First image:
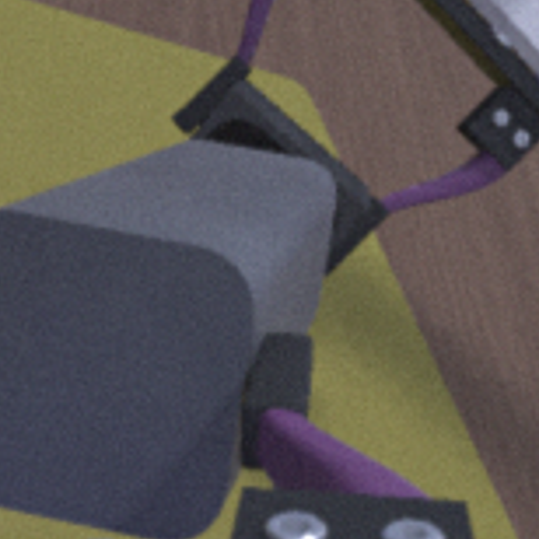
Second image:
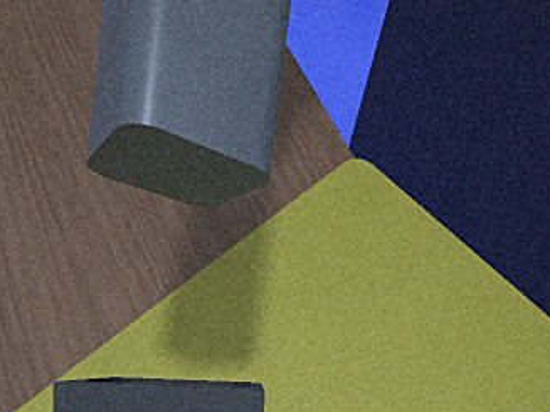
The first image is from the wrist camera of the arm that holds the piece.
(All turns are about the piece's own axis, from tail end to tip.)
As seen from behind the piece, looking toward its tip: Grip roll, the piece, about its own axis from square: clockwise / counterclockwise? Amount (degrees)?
Clockwise, 7°
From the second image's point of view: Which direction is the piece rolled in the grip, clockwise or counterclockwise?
Counterclockwise
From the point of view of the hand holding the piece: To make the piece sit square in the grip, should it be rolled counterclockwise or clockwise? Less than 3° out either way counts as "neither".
Counterclockwise
